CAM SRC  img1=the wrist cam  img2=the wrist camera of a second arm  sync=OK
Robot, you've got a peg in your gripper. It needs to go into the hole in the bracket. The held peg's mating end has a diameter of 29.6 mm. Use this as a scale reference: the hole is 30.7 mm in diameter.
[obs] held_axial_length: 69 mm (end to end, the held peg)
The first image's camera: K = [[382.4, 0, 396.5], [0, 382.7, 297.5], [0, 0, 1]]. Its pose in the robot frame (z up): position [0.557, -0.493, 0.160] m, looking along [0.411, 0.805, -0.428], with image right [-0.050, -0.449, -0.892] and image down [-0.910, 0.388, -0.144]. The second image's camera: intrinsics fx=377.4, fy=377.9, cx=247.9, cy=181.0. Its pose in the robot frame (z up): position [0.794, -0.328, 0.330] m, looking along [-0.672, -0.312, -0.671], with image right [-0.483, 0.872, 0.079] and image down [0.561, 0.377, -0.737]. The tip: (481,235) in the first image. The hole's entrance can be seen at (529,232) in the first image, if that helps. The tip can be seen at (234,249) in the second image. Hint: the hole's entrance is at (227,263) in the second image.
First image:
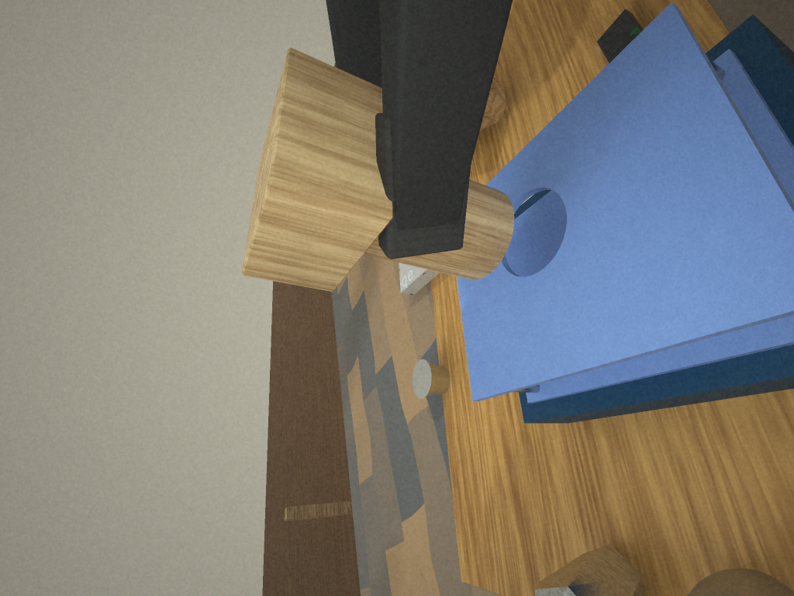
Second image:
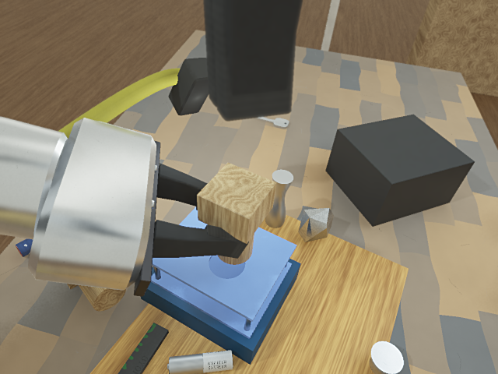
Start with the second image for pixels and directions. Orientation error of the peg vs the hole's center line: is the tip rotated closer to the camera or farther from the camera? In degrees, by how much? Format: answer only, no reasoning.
farther, 1 degree
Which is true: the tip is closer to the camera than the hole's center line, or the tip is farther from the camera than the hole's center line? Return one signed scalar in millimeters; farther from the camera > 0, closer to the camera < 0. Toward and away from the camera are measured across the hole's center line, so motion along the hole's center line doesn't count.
1.0
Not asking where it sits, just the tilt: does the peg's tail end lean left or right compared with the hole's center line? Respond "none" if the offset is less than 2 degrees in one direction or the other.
none
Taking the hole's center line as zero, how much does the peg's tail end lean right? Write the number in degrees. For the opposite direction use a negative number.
-1
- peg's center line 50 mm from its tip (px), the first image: (335,191)
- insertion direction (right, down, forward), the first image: [0.89, 0.14, 0.43]
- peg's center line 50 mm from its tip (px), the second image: (236,207)
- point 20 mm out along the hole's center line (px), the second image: (228,248)
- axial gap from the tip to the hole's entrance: 17.8 mm
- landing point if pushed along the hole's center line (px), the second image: (233,262)
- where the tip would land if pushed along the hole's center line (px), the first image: (522,246)
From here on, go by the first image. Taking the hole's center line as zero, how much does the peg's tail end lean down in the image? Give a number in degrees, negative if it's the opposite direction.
-1
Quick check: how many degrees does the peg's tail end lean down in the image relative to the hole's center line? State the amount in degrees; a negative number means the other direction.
-1
